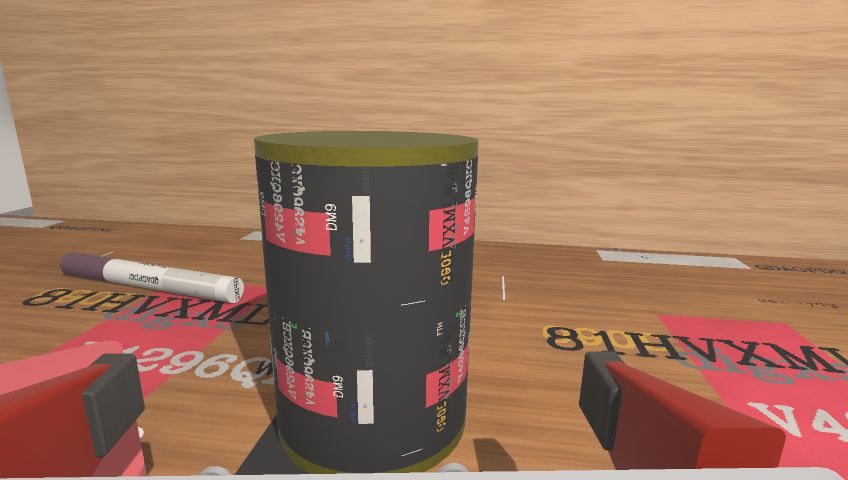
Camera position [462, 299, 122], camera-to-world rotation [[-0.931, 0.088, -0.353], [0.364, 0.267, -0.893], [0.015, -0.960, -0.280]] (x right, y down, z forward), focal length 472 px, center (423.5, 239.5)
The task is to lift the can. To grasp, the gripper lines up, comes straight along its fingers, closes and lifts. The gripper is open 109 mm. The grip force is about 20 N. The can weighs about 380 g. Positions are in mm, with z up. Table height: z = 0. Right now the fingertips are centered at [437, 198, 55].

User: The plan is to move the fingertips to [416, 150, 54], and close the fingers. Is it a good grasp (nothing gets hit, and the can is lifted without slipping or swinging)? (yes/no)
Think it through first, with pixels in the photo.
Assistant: Open fingertips: [234, 299] and [540, 299]
Their height above the table: 54 mm
Way in: clear.
The fingers overlap it by 29 mm from their tips.
Width at the pads: 70 mm
Once gripped, the pads press on it about 15° from head-on.
Weight: about 380 g
Center of mass: [371, 288]
The pads can hold that.
Answer: yes

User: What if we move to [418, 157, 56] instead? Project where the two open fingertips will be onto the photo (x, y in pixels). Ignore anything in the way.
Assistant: [227, 303] and [547, 303]

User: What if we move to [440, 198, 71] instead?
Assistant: [116, 325] and [578, 324]
